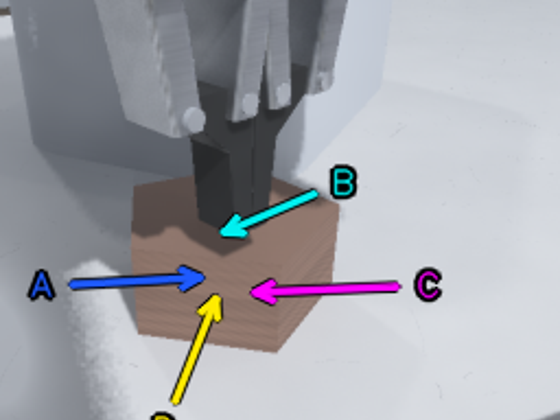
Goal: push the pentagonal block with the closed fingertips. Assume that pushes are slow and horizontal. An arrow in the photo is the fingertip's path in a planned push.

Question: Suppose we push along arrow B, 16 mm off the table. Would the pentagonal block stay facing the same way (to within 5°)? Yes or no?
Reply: No
